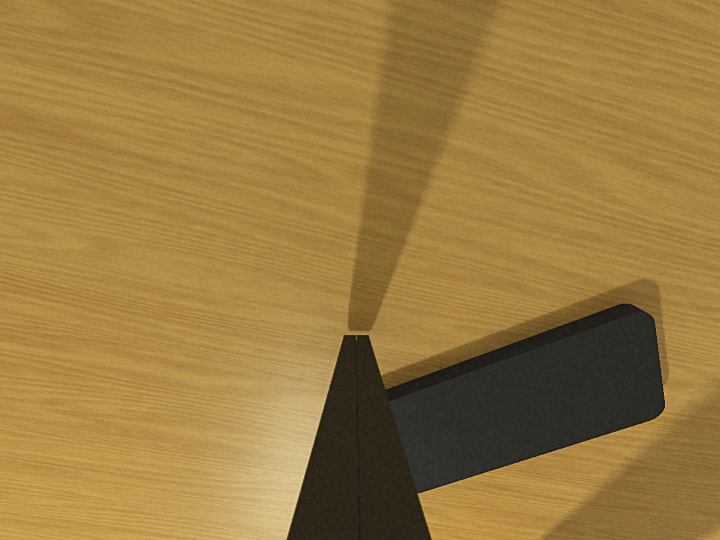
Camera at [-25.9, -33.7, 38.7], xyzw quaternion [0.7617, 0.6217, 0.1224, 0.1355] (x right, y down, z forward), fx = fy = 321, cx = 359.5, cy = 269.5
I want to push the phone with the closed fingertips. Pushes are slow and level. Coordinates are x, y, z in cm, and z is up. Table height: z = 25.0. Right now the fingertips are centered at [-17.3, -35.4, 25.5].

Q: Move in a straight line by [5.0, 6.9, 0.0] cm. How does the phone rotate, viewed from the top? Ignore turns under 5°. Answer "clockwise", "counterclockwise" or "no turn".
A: no turn
